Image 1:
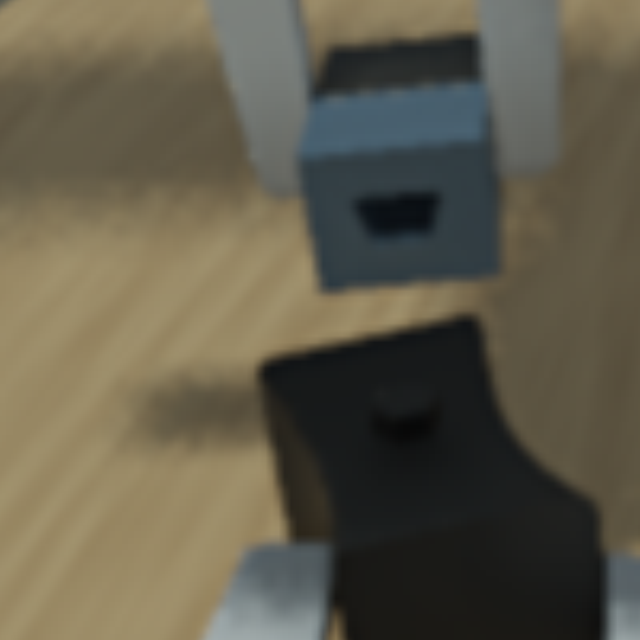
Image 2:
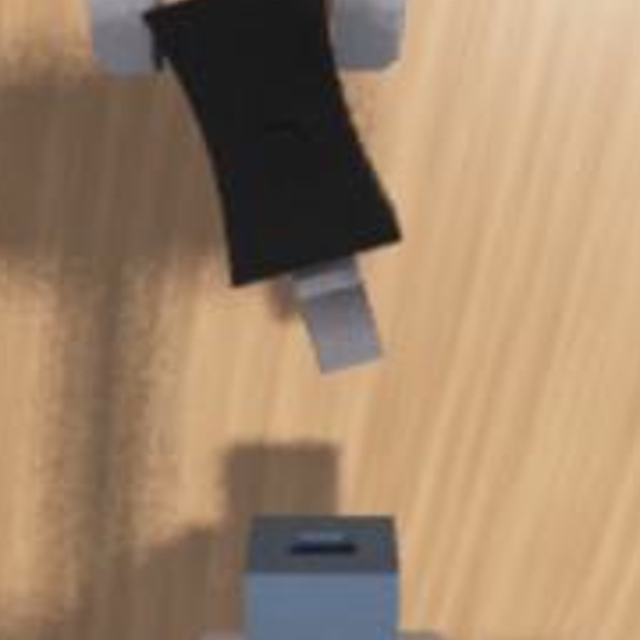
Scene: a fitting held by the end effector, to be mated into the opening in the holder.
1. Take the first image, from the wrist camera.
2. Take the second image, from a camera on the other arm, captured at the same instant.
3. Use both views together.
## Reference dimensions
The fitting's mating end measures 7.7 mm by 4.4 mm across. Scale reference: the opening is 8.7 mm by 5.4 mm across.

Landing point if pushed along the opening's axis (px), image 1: (367, 250)
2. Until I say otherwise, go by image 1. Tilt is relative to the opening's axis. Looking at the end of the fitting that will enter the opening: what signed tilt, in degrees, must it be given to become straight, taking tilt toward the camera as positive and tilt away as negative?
5°
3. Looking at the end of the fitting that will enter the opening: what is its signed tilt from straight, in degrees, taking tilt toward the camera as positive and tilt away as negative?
-5°
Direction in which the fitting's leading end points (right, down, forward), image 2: [0.28, 0.84, 0.47]
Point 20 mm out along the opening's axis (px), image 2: (322, 389)
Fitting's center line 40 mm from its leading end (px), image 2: (249, 27)
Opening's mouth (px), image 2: (322, 543)
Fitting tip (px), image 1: (349, 359)
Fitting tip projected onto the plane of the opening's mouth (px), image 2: (351, 531)
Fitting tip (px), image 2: (352, 360)
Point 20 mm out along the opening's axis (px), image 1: (385, 311)
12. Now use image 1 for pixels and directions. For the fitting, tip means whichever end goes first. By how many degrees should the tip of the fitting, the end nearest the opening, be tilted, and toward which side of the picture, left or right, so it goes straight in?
15° to the right
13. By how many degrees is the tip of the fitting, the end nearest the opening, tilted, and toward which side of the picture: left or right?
15° to the left
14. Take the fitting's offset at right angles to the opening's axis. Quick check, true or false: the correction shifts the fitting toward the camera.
True
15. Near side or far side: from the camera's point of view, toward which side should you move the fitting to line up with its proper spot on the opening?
Near side
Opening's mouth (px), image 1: (399, 218)
